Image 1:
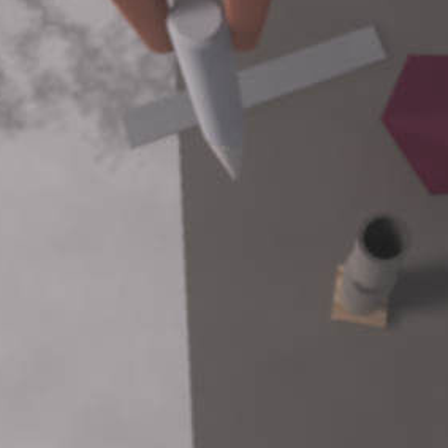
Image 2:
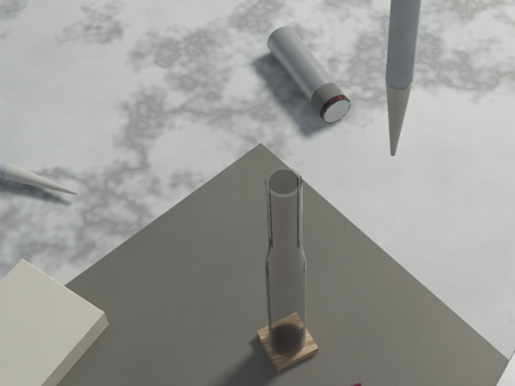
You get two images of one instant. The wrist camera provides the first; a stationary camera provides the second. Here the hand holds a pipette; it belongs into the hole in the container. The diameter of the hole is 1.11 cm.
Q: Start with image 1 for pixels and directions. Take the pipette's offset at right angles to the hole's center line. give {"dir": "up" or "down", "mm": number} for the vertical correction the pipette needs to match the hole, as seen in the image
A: {"dir": "down", "mm": 16}
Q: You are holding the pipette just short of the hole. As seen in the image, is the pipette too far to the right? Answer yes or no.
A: No
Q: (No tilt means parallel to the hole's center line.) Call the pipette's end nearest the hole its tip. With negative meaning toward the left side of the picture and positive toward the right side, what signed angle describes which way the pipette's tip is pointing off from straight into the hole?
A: -2°
